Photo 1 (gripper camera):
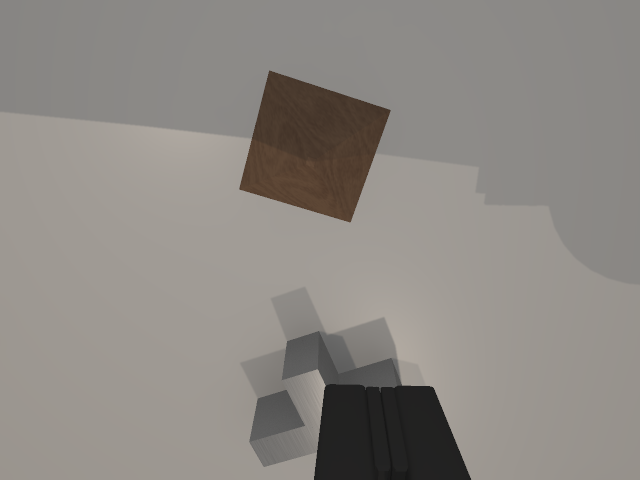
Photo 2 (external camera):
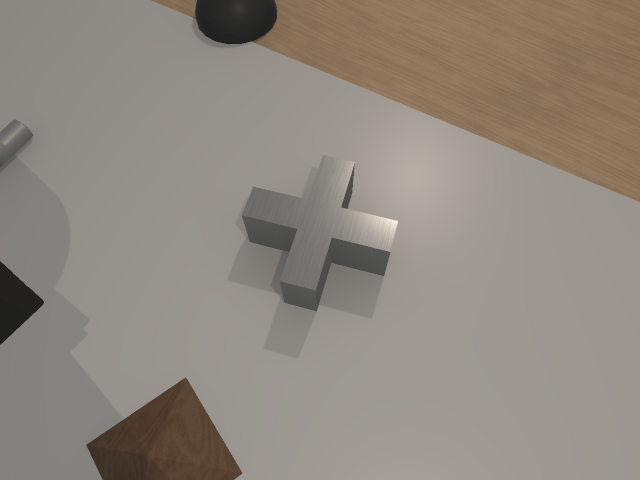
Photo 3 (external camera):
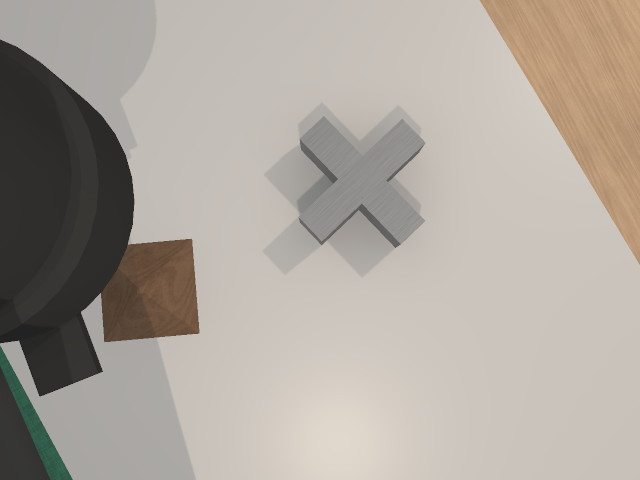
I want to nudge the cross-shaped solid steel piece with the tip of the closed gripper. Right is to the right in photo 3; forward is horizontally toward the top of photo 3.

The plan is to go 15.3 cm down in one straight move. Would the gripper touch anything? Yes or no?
Yes
